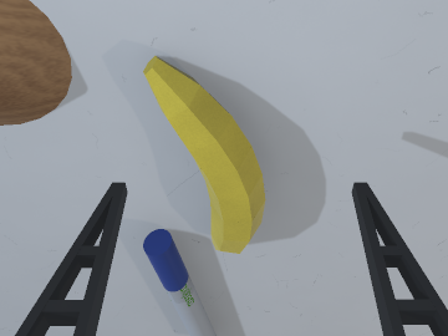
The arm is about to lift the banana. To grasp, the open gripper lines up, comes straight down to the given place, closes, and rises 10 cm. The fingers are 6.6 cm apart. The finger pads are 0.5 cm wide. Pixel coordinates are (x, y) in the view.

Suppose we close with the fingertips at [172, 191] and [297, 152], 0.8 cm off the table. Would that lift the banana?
Yes
